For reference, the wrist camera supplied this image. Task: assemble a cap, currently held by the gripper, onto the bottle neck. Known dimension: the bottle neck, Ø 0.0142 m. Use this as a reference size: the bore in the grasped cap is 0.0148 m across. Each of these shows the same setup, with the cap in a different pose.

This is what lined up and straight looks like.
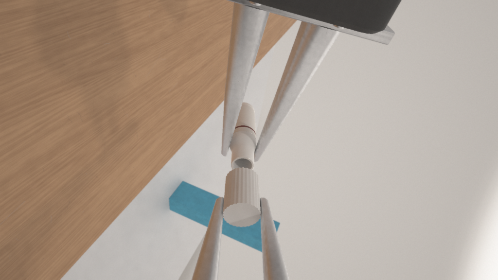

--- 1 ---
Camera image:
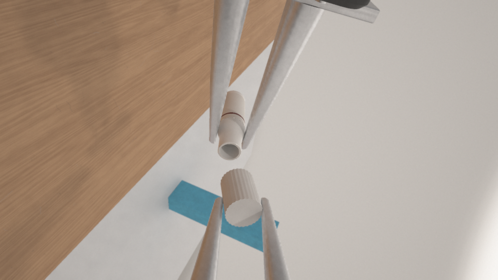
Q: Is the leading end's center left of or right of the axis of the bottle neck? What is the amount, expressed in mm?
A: 5.3 mm right

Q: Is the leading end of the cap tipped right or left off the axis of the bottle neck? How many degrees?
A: 9° left

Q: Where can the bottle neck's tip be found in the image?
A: (229, 151)

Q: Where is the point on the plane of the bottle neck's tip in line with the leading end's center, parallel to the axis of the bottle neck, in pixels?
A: (237, 164)

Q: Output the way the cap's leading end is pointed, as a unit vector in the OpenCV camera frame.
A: [-0.18, -0.49, 0.85]

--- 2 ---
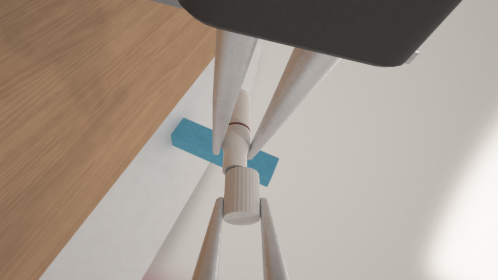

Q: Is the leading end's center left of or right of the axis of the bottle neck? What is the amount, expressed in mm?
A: 4.4 mm right

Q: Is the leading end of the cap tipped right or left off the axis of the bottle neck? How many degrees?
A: 0°

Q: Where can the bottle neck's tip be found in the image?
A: (234, 172)

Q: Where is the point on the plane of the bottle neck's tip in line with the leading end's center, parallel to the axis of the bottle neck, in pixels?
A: (242, 171)

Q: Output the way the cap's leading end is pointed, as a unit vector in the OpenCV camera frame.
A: [0.00, -0.80, 0.61]

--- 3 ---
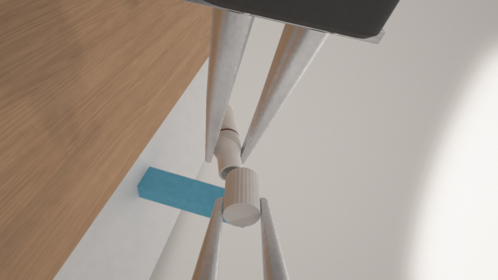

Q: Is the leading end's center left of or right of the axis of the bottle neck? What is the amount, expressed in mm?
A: 5.8 mm right

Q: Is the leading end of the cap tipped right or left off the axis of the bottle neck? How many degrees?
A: 9° right

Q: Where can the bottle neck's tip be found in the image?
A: (231, 173)

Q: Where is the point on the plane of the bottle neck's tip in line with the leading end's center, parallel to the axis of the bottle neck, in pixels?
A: (241, 173)

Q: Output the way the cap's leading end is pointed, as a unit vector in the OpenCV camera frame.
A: [-0.01, -0.60, 0.80]

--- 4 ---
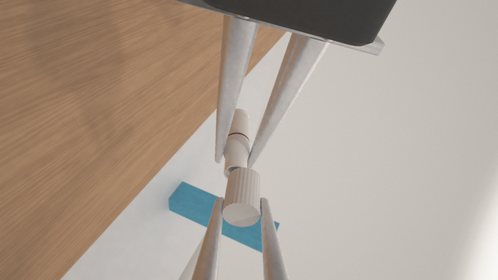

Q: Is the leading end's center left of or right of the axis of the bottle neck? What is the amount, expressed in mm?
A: 5.5 mm right

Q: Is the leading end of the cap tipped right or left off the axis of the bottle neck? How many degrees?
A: 4° right

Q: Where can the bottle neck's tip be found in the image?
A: (235, 173)

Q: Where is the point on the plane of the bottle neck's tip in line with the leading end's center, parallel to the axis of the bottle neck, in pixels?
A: (244, 168)

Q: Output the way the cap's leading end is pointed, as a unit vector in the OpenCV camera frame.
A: [0.06, -0.60, 0.80]

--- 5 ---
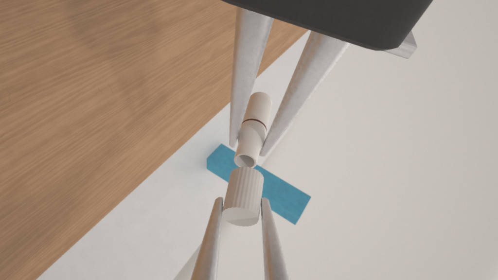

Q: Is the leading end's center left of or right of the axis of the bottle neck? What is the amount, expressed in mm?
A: 3.2 mm right

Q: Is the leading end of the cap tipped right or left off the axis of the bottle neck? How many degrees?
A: 3° left

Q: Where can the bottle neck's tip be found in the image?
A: (245, 161)

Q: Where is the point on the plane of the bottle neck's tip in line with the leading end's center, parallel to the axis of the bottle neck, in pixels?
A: (250, 160)

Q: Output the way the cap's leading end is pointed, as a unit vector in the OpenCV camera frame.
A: [0.14, -0.71, 0.69]

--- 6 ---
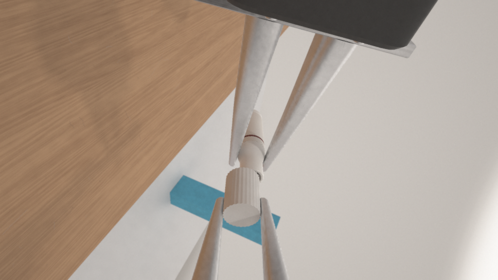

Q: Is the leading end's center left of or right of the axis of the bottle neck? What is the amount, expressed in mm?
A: 5.1 mm left

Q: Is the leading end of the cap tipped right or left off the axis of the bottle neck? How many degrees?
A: 1° right

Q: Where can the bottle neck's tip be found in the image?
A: (251, 178)

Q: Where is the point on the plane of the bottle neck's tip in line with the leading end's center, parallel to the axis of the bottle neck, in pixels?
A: (242, 174)

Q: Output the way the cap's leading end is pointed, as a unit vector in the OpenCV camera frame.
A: [0.00, -0.61, 0.79]

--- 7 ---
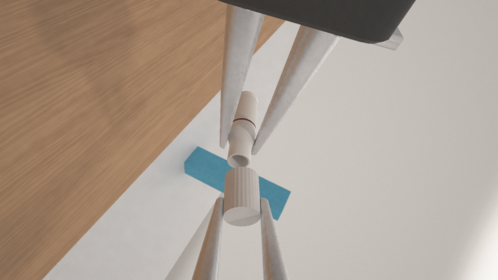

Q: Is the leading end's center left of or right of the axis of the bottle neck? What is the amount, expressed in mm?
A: 2.9 mm right

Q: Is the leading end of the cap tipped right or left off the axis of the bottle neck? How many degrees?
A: 5° left

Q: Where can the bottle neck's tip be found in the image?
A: (238, 161)

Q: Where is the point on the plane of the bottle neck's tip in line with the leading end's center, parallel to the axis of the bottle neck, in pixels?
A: (243, 161)

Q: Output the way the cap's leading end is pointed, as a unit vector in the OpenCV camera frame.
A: [-0.02, -0.69, 0.72]
